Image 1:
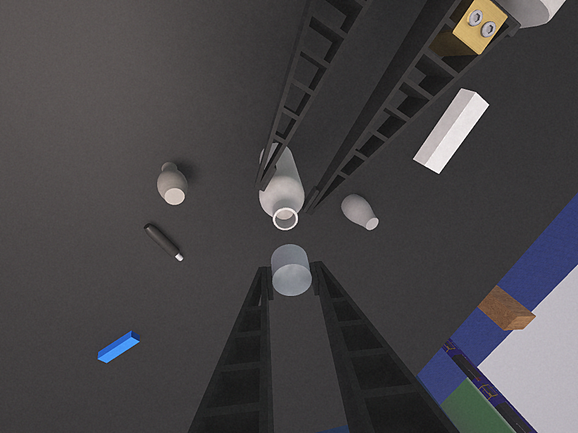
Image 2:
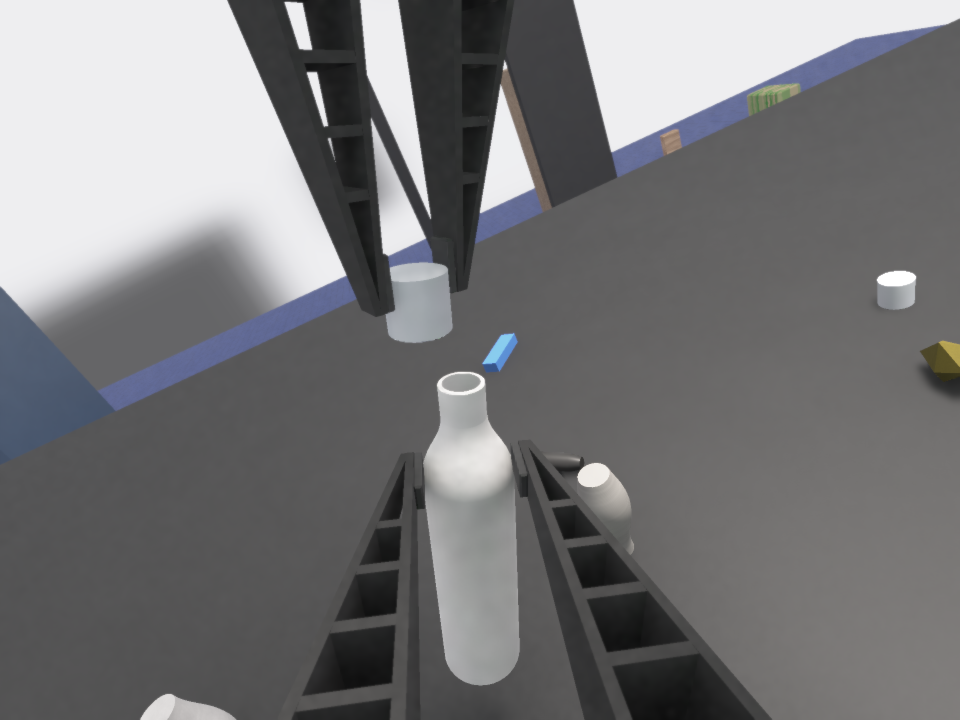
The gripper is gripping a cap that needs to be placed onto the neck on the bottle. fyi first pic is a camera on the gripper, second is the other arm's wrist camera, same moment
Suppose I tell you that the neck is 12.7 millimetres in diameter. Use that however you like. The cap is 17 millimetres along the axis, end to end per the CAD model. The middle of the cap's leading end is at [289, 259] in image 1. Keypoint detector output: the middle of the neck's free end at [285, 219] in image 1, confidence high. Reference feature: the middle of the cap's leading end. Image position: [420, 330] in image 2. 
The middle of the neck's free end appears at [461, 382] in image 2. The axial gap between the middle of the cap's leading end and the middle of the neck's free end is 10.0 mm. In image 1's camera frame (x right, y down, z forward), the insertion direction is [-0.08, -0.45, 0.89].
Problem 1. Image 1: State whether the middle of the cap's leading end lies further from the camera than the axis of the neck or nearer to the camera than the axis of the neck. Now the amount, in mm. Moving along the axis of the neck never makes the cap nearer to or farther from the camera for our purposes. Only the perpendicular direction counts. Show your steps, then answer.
Image 1: leading end at [289, 259], neck at [285, 219]
Image 2: leading end at [420, 330], neck at [461, 382]
Let g be the gap along the axis, d the offset away from image 1's camera, and s the offset to the right in image 1
s ≈ -1.0 mm
In image 1 it looks 19.8 mm out along the axis: 0.46 g + 0.89 d + 0.01 s = 19.8
In image 2 it looks 15.4 mm out along the axis: 0.88 g + 0.36 d - 0.3 s = 15.4
Solving: g = 10.2 mm, d = 17.0 mm
So: 17.0 mm further

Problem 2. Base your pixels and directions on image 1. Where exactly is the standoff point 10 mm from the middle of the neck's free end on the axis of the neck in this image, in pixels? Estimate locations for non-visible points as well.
[286, 228]

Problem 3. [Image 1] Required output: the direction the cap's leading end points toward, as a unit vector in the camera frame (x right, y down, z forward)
[-0.08, -0.45, 0.89]

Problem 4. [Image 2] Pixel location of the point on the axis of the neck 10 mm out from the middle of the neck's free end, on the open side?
[458, 347]

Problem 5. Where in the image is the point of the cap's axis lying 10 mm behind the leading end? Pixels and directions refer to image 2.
[416, 295]

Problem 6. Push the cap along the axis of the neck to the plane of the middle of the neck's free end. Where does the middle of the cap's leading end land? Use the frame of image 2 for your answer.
[424, 362]

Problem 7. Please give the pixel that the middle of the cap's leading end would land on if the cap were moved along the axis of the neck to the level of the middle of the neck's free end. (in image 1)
[287, 248]
